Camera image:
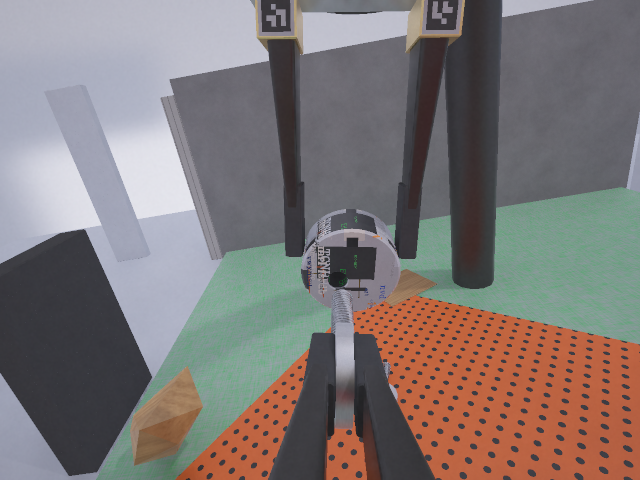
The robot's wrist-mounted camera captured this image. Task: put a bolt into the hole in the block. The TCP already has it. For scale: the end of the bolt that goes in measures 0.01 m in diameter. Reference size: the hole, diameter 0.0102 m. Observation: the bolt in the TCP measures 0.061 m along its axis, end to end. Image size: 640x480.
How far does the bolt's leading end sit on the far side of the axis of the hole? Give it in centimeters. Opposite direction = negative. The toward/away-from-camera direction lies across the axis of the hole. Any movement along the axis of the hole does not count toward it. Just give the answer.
0.08
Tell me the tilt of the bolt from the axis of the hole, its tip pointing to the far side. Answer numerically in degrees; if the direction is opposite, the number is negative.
0
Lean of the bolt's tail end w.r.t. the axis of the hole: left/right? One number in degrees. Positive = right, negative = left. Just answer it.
0
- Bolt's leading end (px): (342, 297)
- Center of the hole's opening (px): (337, 280)
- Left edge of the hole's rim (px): (327, 280)
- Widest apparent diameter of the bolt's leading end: 20 px
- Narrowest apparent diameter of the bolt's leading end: 16 px
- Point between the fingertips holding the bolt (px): (342, 353)
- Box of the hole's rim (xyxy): [327, 272, 347, 288]
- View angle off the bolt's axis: 38°
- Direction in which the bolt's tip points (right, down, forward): [0.05, -0.47, 0.88]
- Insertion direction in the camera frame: [0.05, -0.47, 0.88]
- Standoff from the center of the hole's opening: 1.24 cm
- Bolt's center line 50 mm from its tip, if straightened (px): (343, 387)
